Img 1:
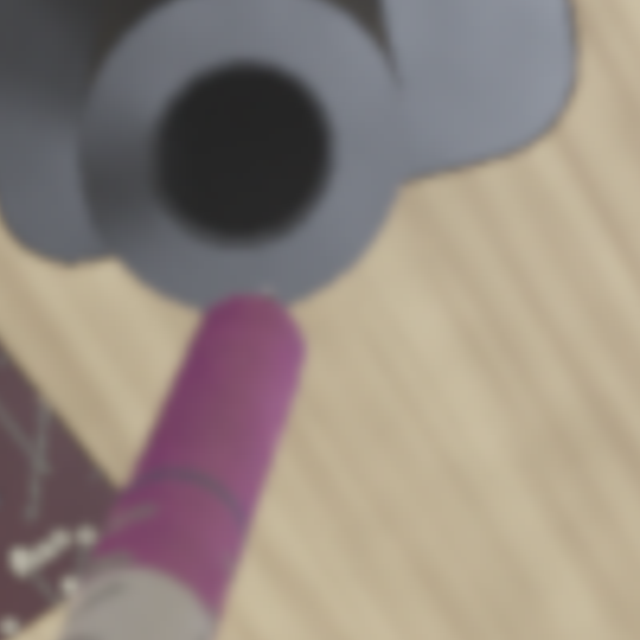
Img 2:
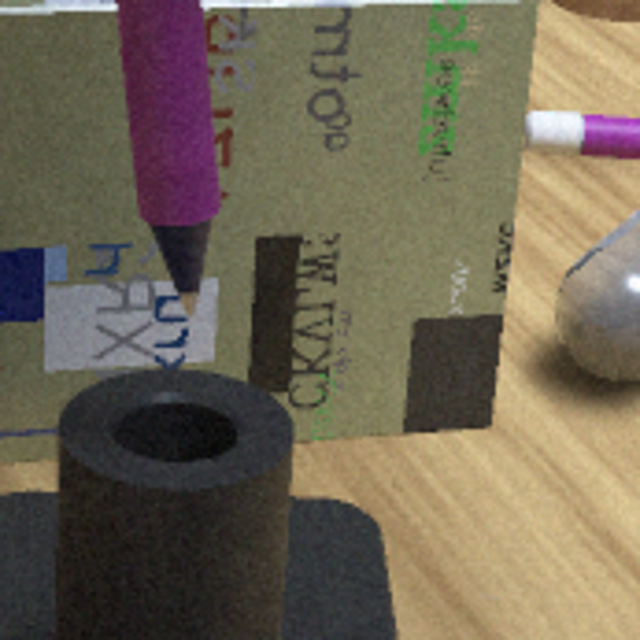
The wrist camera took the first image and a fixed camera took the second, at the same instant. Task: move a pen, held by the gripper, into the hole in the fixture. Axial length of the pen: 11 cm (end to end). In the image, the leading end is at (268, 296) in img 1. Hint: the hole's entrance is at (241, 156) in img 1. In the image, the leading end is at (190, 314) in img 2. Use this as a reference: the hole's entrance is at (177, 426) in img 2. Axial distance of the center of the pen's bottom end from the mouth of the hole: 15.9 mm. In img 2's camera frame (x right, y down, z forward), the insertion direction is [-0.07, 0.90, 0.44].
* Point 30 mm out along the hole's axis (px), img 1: (241, 294)
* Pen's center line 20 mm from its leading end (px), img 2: (171, 124)
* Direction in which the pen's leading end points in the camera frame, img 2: [0.07, 0.91, 0.40]
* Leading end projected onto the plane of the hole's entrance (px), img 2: (184, 454)
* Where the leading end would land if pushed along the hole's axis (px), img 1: (266, 224)
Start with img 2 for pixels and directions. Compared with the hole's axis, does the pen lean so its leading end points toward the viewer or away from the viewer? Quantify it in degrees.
Toward, 2.3°
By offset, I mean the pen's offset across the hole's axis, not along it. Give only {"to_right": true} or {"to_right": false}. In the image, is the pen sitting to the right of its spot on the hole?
{"to_right": true}
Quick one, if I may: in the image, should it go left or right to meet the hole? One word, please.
left
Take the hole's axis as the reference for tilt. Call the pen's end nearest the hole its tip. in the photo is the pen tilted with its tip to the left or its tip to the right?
right
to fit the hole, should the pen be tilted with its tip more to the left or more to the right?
left
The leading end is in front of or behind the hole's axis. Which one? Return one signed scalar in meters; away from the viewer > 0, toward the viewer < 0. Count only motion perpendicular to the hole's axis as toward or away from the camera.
-0.0054
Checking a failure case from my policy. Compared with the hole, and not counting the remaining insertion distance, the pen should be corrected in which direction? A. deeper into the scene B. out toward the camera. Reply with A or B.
A
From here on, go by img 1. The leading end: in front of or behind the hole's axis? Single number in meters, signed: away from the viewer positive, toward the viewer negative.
0.0052
